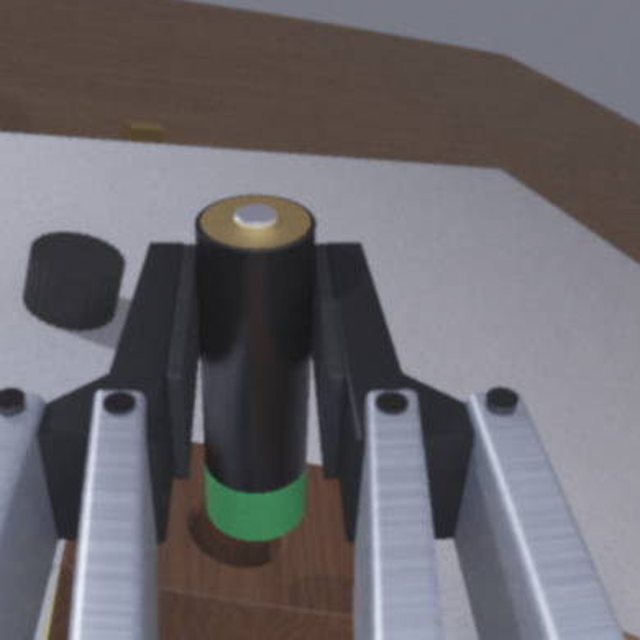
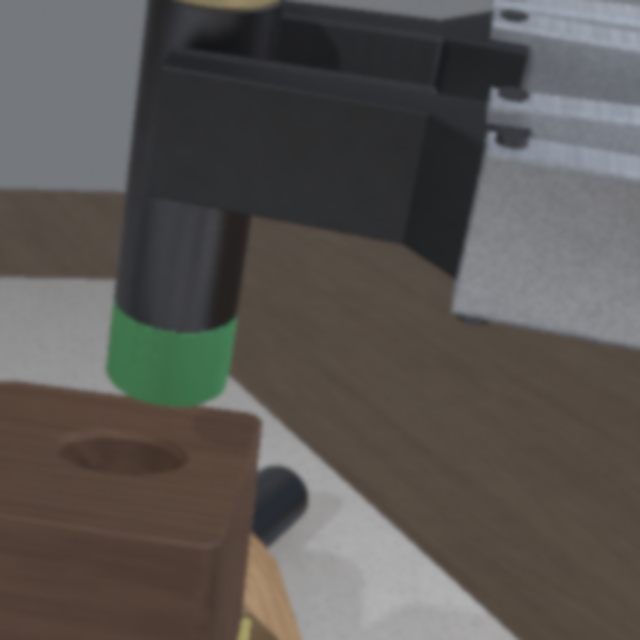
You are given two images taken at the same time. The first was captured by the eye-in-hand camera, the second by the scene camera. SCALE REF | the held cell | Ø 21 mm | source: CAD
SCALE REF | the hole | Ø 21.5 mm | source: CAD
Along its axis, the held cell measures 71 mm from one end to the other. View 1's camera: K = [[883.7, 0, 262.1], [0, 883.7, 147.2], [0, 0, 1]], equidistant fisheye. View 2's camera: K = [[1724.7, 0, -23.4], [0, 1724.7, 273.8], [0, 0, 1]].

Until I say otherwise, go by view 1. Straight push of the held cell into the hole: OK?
No. Swing the held cell's upper end 13° right and 7° farther from the camera, pivoting on its bottom. Shift the held cell 2.0 mm left and 6.5 mm farther from the camera. Then push it straight in.
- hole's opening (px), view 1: (238, 530)
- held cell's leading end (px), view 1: (255, 506)
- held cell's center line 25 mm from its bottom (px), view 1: (255, 420)
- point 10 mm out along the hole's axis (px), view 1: (248, 500)
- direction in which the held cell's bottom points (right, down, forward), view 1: [0.00, 0.92, 0.39]
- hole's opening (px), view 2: (120, 451)
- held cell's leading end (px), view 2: (165, 375)
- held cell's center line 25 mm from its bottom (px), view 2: (182, 247)
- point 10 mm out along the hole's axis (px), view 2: (124, 396)
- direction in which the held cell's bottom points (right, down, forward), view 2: [-0.06, 0.88, 0.47]
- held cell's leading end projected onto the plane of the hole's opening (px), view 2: (158, 455)
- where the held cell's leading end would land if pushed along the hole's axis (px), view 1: (239, 551)

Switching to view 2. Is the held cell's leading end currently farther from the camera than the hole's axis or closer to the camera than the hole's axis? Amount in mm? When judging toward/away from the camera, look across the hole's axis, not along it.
0.5 mm closer

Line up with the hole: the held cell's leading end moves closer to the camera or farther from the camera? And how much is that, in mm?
0.5 mm farther

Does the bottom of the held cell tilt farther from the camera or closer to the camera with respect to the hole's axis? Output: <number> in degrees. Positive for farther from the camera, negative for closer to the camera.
15

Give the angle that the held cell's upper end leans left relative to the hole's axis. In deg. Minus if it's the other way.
-2
